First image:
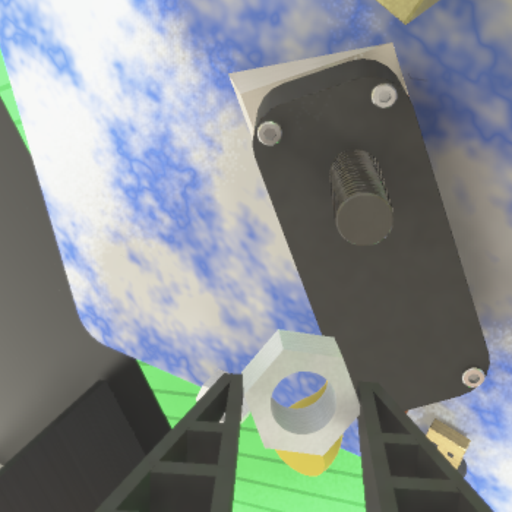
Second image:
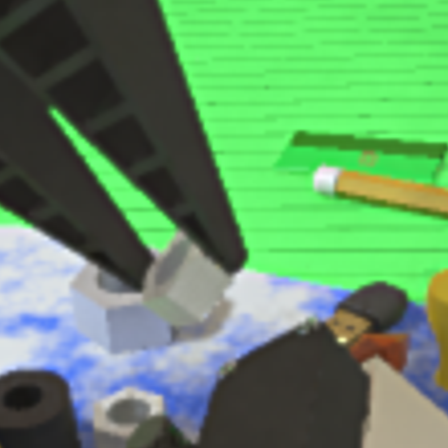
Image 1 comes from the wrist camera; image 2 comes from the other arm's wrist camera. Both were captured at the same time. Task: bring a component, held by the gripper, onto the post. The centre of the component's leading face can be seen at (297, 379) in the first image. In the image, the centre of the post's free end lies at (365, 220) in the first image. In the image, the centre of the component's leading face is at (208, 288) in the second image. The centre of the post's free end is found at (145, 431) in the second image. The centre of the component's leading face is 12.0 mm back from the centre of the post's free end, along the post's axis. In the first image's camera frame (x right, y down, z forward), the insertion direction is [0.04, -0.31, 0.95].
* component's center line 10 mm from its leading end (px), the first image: (303, 402)
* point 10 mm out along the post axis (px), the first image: (369, 242)
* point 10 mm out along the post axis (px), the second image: (115, 400)
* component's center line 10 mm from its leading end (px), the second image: (172, 262)
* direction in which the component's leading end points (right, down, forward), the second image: [0.76, 0.50, 0.43]
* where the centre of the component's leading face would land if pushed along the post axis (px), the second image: (241, 327)
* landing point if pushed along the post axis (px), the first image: (296, 345)

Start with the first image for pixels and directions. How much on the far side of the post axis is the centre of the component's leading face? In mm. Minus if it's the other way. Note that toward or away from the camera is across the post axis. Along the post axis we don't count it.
27.3

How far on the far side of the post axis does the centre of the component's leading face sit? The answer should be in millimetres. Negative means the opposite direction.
27.3

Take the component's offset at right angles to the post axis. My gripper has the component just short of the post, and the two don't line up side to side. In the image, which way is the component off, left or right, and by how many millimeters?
Left, 16.1 mm

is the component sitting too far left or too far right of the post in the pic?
too far left

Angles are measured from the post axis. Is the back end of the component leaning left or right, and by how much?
Right, 8°

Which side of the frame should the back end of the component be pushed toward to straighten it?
Left

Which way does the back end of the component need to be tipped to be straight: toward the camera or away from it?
The back end needs to be tipped away from the camera.

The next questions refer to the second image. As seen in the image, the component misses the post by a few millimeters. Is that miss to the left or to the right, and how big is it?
To the right, 30.9 mm

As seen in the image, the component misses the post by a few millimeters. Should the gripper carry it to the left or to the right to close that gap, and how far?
To the left, 30.9 mm
